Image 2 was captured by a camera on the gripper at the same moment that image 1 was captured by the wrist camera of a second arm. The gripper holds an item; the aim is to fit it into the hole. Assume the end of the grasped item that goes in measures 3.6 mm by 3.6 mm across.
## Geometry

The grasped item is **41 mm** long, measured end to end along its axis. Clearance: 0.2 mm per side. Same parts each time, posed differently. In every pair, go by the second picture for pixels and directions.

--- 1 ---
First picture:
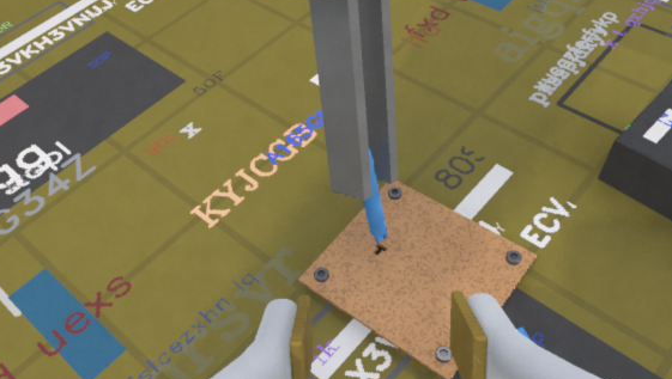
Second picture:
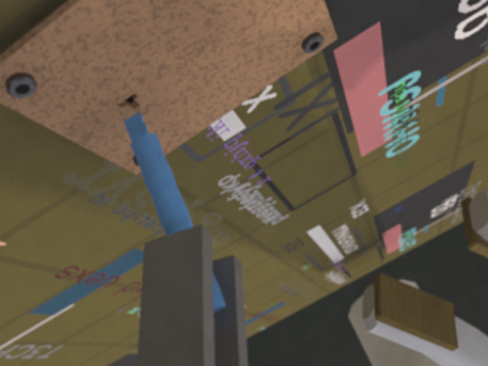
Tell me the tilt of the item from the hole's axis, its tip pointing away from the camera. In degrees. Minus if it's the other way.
-3.9
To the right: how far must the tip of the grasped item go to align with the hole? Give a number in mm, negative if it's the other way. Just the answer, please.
0.6
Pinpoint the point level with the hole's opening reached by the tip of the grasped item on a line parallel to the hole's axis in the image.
(127, 101)
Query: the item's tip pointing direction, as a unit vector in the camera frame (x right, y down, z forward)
[-0.38, -0.88, 0.29]
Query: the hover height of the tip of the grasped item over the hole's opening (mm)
4.7

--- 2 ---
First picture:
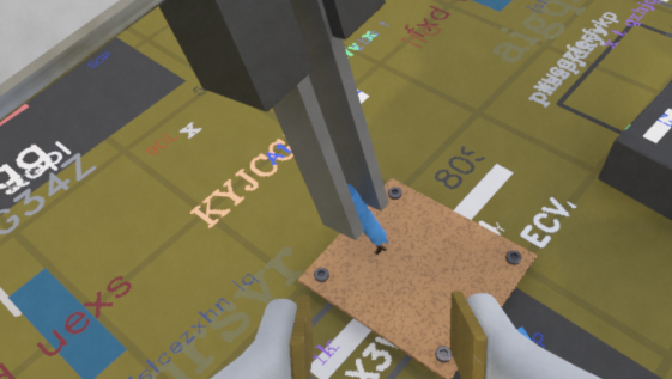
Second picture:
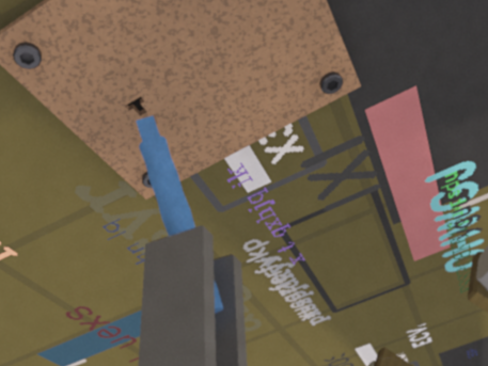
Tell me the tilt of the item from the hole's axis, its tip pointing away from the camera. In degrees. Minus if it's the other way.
-16.8
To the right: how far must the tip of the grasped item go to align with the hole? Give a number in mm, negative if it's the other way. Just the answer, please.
-1.1
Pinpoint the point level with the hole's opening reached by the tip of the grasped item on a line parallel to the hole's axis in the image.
(143, 104)
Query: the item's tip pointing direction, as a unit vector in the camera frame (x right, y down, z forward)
[-0.32, -0.88, 0.36]
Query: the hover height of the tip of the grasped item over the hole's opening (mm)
6.0

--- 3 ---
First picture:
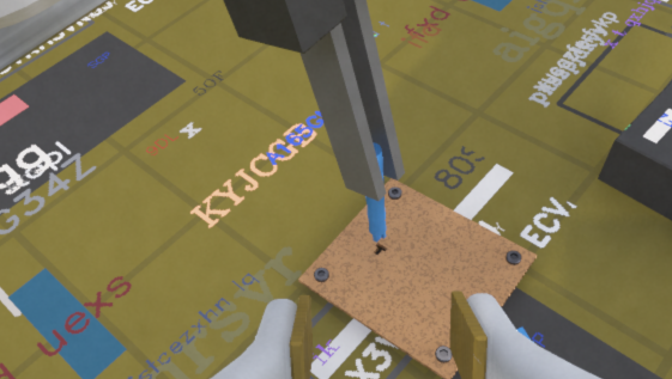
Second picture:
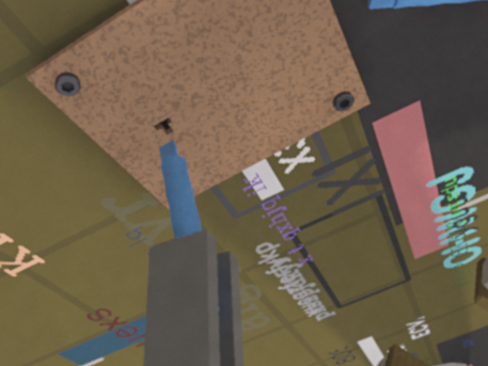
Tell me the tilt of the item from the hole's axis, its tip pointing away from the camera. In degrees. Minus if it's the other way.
0.0
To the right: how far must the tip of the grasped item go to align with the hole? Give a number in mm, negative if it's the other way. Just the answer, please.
0.0
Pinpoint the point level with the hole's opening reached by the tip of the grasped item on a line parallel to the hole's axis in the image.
(165, 127)
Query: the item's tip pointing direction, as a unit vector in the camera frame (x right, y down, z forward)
[-0.20, -0.76, 0.62]
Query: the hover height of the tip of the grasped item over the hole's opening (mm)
7.0

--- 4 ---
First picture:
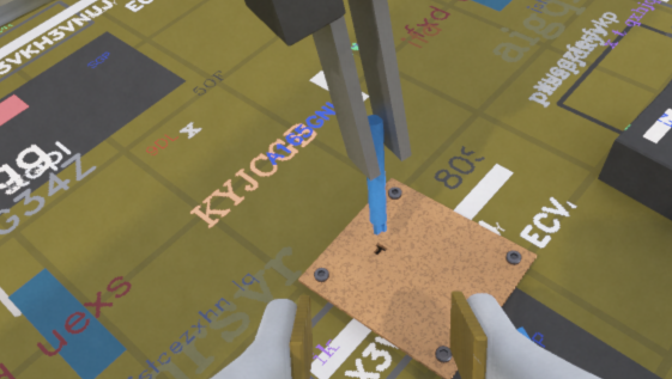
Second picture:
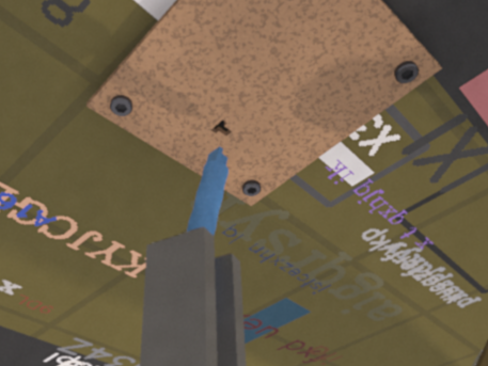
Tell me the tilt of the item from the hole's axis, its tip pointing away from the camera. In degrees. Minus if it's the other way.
2.1
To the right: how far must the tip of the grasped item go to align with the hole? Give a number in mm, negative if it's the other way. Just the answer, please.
1.1
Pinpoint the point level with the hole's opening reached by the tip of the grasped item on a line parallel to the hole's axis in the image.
(218, 128)
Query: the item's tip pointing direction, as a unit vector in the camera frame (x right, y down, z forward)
[0.17, -0.74, 0.65]
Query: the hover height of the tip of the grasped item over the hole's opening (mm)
9.0
